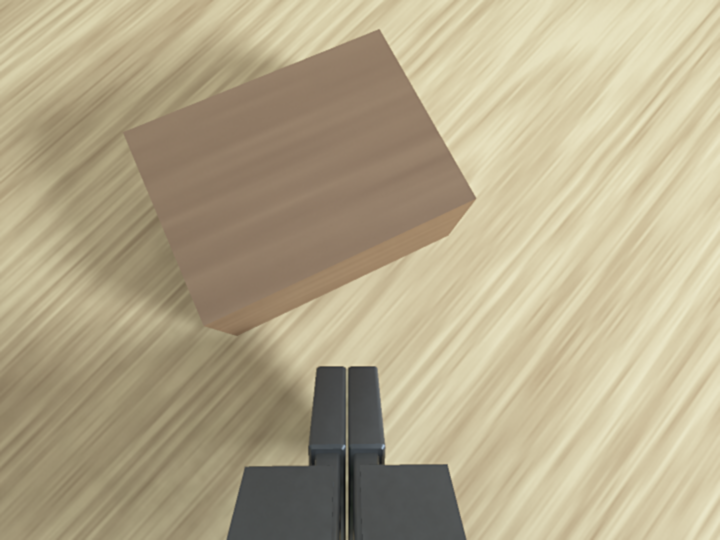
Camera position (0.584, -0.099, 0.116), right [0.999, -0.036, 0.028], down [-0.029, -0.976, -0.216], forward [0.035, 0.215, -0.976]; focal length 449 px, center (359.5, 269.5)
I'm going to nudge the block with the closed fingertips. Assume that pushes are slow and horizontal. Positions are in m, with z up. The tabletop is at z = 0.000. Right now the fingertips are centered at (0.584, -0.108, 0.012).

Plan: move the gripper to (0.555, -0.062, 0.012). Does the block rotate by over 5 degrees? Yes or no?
Yes

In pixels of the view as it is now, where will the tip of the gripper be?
(219, 220)

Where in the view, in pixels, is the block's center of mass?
(304, 190)

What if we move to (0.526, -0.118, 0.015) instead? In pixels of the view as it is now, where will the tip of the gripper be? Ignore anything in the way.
(63, 474)
